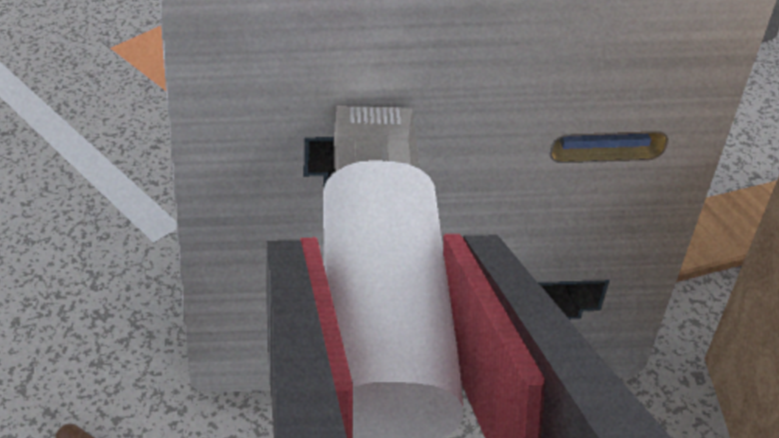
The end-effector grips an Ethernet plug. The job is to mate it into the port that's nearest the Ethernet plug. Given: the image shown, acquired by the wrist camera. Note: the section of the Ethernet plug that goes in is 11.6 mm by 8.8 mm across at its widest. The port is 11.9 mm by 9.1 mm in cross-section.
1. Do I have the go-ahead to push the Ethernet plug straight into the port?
No. Swing the Ethernet plug's rear end 6 deg to the right and 4 deg toward the viewer, pivoting on its tip. Shift the Ethernet plug 5.4 mm to the left and 6.8 mm away from the viewer. Then slide it straight in.
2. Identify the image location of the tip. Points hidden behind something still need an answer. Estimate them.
[372, 121]
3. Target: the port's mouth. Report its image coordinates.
[345, 155]
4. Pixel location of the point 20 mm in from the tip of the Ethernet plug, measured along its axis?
[380, 219]
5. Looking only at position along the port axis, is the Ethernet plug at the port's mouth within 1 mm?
Yes
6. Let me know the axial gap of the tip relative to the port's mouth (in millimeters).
0.9
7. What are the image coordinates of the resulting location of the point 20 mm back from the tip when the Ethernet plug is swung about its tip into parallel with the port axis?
[393, 211]
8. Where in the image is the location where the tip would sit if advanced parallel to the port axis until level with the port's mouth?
[371, 117]
